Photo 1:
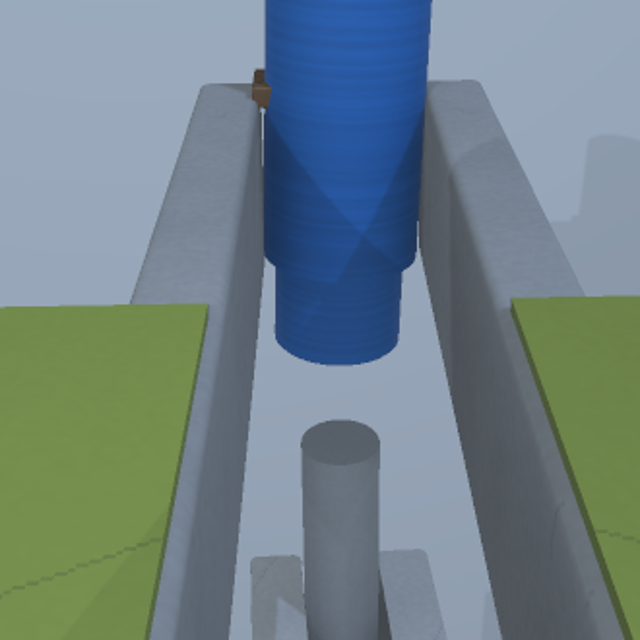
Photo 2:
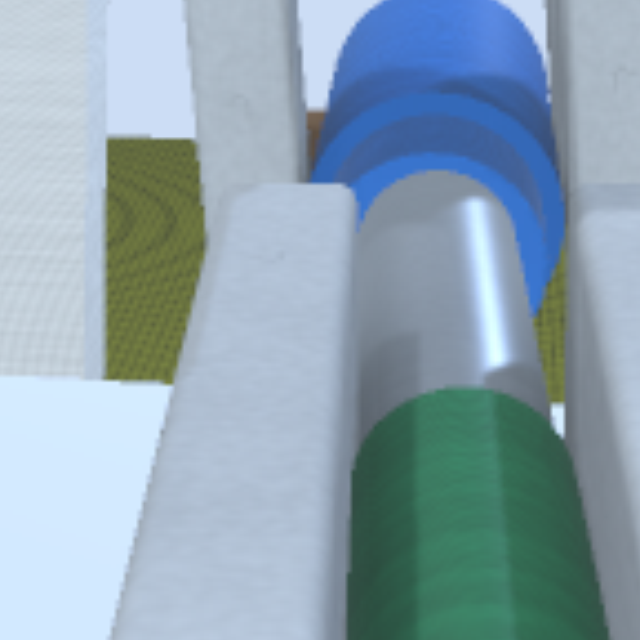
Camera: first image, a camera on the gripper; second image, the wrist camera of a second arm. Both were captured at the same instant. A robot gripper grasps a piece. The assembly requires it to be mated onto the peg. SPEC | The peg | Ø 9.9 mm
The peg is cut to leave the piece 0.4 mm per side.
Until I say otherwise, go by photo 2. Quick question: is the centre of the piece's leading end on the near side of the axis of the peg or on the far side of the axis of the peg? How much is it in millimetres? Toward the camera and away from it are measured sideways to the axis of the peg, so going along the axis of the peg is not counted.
Far side, 5.1 mm
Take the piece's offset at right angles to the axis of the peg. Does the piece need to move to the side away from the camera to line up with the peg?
No
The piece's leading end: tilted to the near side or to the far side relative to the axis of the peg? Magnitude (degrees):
Near side, 1.5 degrees
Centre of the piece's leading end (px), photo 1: [336, 336]
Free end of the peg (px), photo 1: [340, 441]
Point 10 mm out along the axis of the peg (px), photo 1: [339, 373]
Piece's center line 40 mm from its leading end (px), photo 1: [347, 20]
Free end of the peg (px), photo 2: [436, 248]
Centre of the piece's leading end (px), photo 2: [432, 267]
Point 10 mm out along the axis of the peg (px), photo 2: [432, 203]
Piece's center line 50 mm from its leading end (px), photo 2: [439, 103]
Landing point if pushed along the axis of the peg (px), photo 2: [437, 326]
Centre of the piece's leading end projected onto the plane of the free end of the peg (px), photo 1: [337, 419]
